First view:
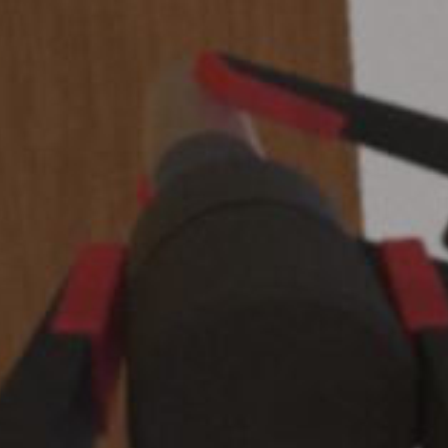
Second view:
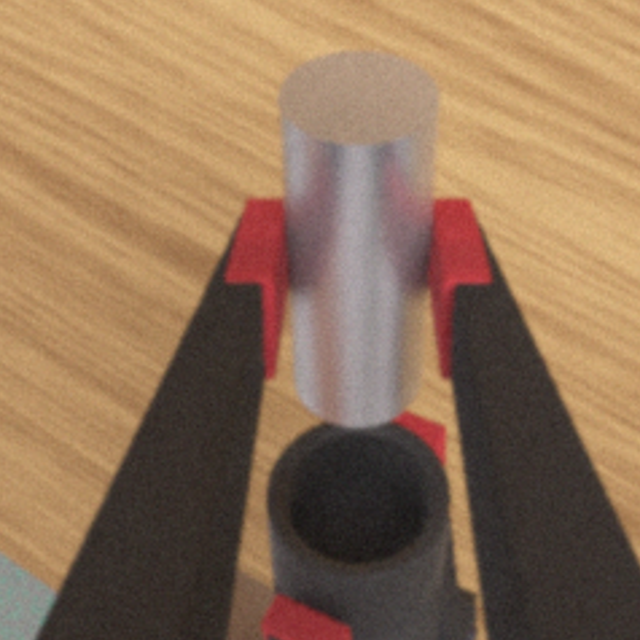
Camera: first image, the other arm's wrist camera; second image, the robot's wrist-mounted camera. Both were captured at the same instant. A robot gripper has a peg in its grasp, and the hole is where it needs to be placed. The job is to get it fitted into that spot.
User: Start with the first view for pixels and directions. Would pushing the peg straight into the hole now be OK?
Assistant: Yes. It's lined up and straight, so slide it straight in.
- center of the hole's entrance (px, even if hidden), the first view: (239, 262)
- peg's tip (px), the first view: (211, 190)
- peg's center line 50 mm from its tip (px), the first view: (192, 110)
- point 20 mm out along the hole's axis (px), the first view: (227, 213)
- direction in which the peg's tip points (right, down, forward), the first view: [0.13, 0.31, -0.94]
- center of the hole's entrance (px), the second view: (358, 490)
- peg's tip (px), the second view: (358, 373)
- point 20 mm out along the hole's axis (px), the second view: (359, 418)
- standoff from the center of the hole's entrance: 28.4 mm
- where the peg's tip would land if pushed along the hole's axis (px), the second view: (357, 479)
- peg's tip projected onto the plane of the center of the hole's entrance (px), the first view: (226, 256)
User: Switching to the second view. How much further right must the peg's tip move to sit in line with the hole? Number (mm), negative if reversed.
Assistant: 0.2
